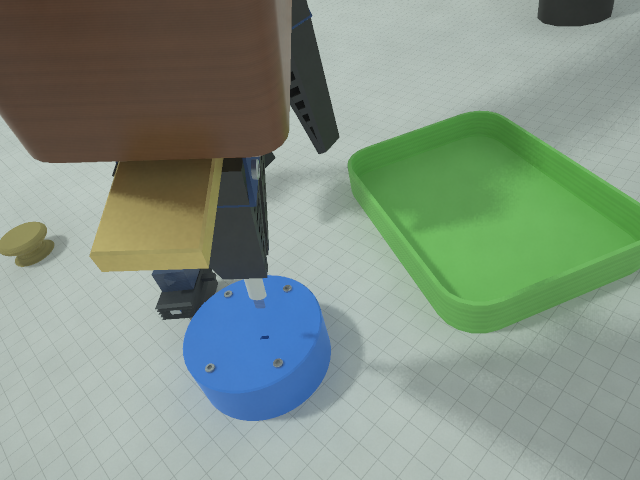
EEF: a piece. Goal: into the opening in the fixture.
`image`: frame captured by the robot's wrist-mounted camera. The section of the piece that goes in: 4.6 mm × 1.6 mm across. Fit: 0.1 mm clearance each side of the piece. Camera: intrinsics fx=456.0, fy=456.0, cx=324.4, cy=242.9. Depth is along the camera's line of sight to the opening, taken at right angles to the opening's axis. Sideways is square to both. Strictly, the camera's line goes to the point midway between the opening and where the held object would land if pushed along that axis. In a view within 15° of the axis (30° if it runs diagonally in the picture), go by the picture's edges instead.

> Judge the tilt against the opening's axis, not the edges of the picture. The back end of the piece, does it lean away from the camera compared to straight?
No

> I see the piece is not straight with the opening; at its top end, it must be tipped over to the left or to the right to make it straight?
It must be tipped to the left.

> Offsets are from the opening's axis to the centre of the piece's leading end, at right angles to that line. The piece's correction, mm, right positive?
-4.0 mm

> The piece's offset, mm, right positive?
4.0 mm

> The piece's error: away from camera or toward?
Toward the camera.
